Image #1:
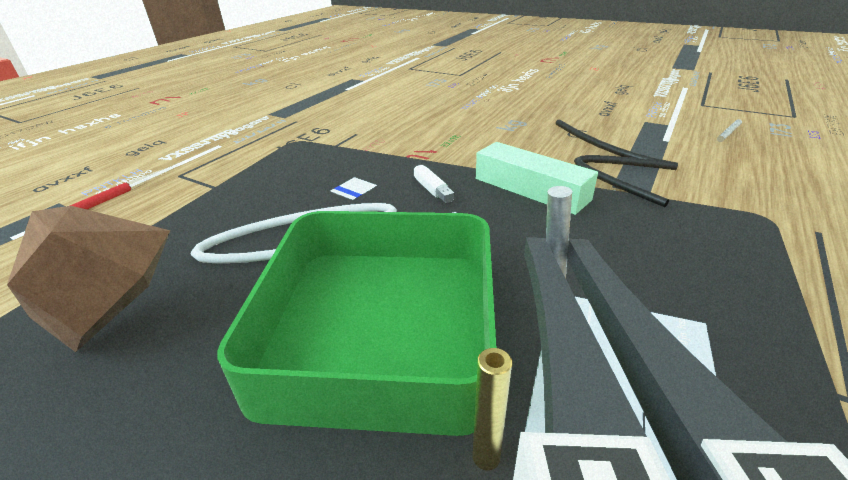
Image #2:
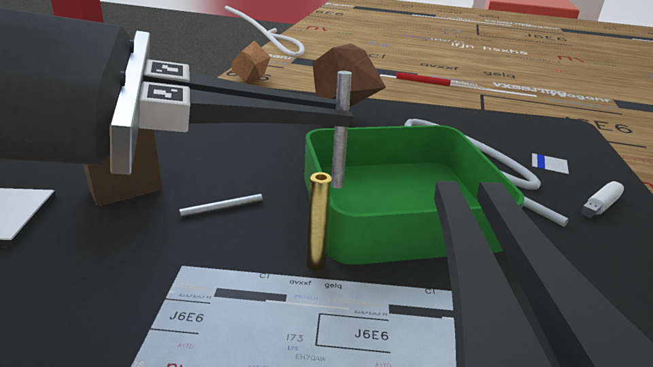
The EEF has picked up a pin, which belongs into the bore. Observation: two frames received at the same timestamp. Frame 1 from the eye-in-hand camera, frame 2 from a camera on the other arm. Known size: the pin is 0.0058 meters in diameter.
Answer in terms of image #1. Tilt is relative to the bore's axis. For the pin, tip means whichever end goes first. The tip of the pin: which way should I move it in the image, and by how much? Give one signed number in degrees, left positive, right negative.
5.1°

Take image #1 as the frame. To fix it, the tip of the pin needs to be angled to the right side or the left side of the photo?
It needs to be angled to the left side.

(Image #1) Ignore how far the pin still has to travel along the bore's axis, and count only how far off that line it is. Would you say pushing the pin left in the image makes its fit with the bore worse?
No

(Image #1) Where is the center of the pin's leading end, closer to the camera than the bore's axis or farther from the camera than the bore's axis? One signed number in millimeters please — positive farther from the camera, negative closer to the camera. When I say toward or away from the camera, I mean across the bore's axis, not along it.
8

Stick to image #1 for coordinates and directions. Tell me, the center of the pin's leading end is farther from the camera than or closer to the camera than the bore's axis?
Farther
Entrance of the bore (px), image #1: [494, 360]
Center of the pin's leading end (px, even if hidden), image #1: [551, 340]
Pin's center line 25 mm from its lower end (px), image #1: [554, 278]
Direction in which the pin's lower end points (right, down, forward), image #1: [0.12, 0.82, 0.56]
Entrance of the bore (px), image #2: [321, 177]
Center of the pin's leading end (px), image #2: [337, 185]
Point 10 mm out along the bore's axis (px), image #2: [322, 159]
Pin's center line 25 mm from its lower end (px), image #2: [340, 135]
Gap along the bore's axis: 5 mm
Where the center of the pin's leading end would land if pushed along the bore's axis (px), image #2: [336, 195]
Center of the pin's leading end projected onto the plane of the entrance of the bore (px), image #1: [549, 352]

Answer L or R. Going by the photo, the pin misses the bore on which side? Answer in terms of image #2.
R

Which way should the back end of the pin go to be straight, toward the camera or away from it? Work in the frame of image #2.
Toward the camera, by 5.1°.
